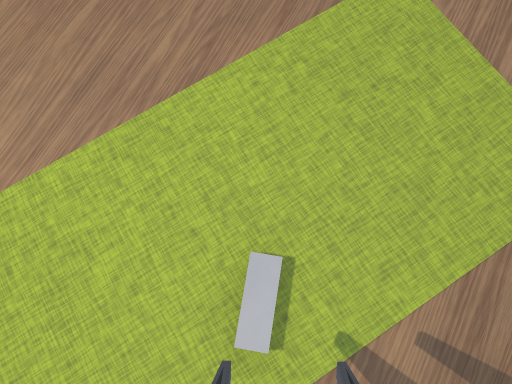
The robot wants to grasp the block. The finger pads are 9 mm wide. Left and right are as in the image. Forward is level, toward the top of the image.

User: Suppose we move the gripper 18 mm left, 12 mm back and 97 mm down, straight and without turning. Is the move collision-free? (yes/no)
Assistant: no

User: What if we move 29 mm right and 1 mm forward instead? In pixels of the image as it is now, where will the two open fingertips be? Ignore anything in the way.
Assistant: (294, 366) and (400, 367)

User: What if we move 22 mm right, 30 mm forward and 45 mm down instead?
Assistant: (275, 296) and (354, 297)

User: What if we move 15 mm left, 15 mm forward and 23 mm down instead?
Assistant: (206, 327) and (296, 328)
